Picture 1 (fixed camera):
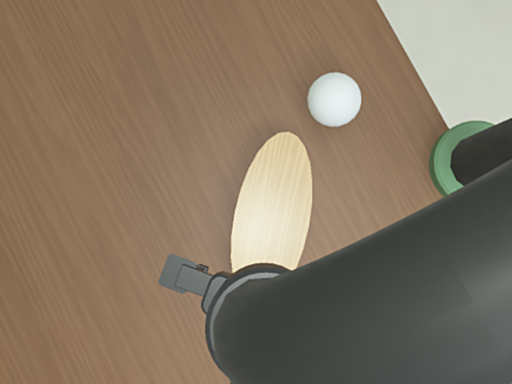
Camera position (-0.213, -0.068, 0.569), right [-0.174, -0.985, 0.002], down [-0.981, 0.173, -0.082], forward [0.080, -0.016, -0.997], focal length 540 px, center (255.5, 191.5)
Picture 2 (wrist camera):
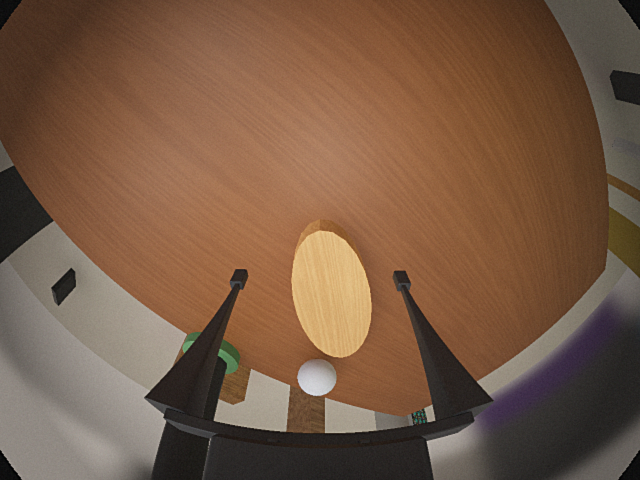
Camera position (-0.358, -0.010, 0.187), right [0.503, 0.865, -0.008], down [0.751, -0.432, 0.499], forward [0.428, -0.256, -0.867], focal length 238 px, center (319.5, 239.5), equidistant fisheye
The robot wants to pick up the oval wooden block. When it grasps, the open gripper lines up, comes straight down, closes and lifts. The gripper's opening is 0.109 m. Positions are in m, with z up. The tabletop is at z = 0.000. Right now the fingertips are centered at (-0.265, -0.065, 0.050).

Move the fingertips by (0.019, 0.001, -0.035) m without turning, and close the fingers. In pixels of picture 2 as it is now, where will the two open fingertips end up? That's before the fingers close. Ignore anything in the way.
(271, 263) and (391, 264)

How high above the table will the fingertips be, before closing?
0.015 m

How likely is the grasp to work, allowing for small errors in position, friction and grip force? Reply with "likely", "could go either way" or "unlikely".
likely
